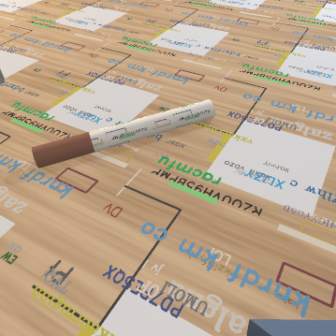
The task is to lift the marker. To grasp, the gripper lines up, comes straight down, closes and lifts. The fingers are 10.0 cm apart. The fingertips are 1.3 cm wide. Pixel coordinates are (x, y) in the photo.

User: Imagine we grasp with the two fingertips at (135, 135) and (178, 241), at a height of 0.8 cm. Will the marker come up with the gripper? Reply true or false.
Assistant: false
